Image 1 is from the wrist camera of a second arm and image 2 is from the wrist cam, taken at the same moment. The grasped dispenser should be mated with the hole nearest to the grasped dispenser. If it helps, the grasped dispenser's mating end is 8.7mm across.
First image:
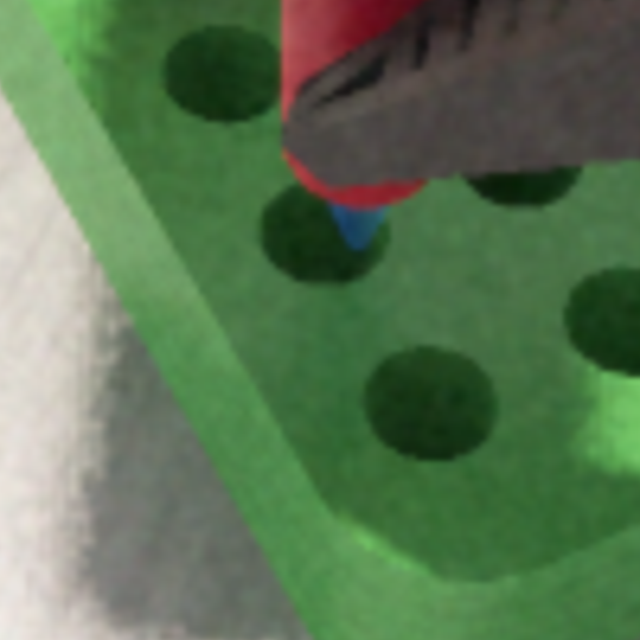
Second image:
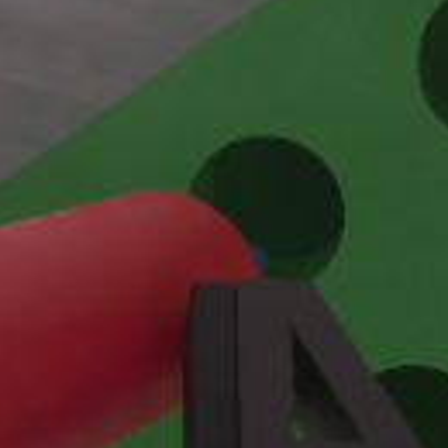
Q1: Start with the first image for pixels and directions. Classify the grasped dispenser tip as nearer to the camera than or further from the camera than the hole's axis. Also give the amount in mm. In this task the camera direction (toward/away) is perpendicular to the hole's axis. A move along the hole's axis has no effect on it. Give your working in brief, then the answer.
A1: Tip at [357, 240], hole at [324, 232]
Gap along the axis ≈ 0.3 mm
Pushed straight in, it lands at [357, 242]
Its miss has a component of 7.1 px nearer to the camera
Scale that way ≈ 10.13 px/mm
Offset = 7.1 / 10.13 = 0.7 mm
Final answer: Nearer, 0.7 mm
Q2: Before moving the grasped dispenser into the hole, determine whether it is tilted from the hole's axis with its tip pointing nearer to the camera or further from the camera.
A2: Further
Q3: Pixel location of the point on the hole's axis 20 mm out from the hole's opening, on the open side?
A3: [338, 72]
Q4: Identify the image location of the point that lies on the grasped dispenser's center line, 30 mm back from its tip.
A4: [368, 60]
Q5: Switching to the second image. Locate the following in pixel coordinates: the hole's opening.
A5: [263, 216]
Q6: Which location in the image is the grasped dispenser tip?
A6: [253, 259]
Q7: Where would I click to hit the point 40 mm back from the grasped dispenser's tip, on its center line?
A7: [15, 354]
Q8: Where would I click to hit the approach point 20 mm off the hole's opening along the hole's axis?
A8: [233, 258]
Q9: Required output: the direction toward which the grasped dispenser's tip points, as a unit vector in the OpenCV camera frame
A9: [0.35, -0.21, 0.91]
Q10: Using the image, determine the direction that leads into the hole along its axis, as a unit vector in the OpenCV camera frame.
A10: [0.16, -0.24, 0.96]
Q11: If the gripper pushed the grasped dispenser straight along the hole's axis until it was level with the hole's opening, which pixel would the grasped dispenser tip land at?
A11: [254, 258]
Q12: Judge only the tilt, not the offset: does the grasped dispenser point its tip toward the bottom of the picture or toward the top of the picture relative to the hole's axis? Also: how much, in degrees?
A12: Down, 1 degree
